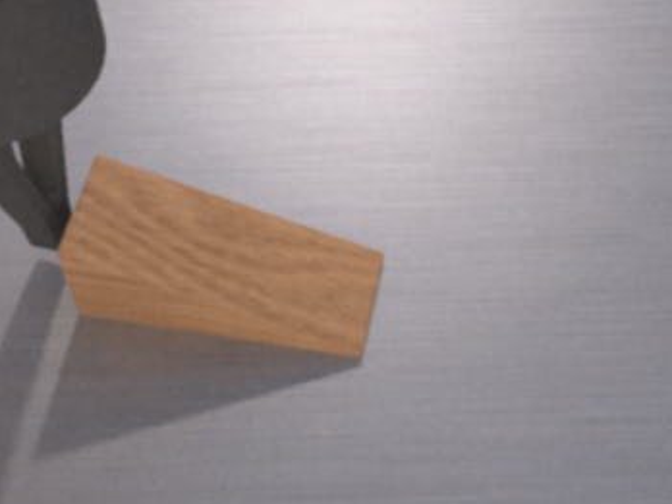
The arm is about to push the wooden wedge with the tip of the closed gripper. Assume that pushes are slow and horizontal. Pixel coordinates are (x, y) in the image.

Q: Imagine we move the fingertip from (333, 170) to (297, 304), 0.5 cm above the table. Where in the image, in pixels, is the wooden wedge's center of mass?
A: (188, 259)

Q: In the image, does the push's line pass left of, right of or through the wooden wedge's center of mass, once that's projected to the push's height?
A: Right of it

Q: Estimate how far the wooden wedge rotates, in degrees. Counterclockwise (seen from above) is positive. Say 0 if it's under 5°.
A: -33
